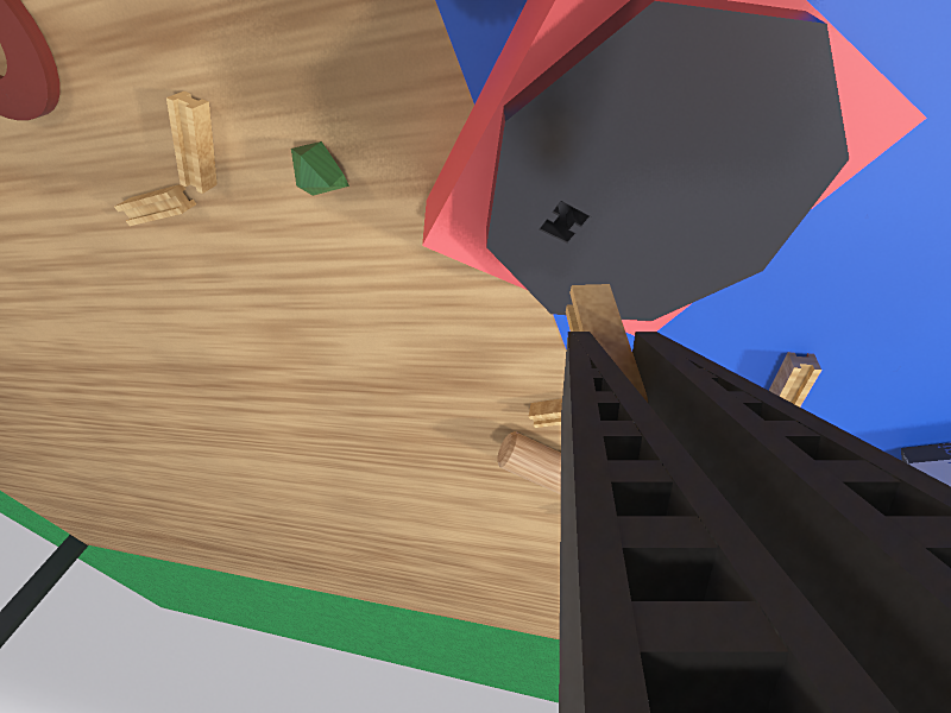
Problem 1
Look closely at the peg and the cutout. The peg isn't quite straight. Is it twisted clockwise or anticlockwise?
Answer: anticlockwise
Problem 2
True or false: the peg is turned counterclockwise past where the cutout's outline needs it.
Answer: True
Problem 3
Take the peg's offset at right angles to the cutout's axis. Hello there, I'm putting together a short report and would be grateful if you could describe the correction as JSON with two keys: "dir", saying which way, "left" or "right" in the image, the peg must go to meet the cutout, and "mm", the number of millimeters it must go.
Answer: {"dir": "left", "mm": 1}
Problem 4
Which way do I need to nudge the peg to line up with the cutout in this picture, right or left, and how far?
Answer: Left, 1 mm
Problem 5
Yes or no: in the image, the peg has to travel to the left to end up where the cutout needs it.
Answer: Yes
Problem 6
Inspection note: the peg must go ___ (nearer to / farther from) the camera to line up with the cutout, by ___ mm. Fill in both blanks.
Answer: Farther from, 1 mm
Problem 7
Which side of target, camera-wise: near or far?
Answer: Near.
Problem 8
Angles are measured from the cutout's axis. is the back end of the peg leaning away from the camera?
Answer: yes
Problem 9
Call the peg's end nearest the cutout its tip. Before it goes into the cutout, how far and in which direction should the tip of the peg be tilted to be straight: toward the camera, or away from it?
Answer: 3° away from the camera
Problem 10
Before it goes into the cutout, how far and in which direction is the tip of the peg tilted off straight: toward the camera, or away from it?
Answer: 3° toward the camera
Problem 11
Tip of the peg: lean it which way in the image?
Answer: Right
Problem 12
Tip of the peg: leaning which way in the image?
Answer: Left
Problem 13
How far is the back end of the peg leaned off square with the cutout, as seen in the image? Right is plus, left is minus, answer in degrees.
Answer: 2°
